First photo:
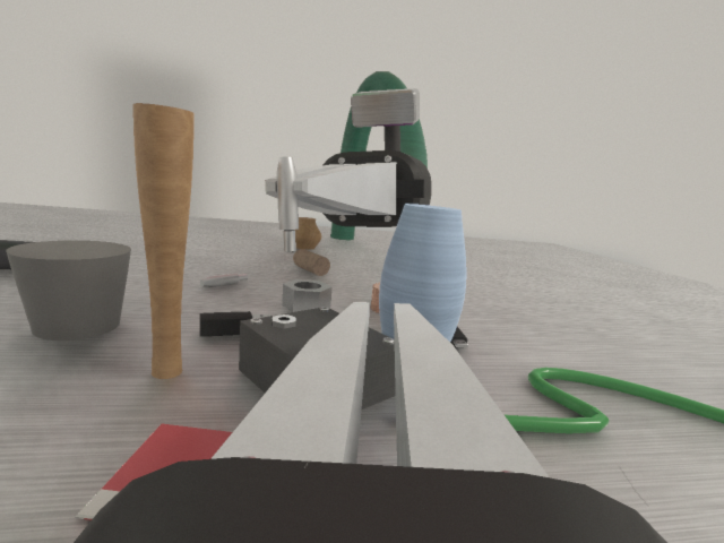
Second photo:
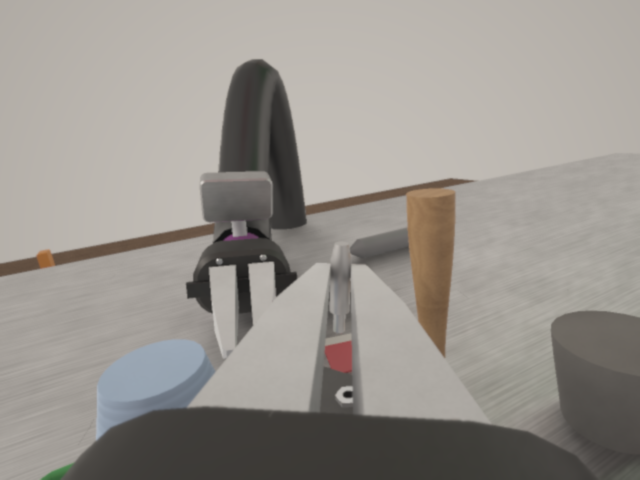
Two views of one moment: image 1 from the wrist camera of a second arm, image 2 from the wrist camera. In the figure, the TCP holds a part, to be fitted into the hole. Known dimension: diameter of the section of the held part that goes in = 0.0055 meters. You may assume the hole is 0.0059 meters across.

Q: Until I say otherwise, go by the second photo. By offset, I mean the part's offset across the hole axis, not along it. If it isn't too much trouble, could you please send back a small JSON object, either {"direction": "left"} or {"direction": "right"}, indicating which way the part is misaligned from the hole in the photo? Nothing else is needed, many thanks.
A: {"direction": "left"}
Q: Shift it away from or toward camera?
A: Toward
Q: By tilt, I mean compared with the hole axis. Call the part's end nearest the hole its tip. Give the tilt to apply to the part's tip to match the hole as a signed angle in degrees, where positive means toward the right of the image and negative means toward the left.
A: +6°
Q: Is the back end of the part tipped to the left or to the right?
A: right
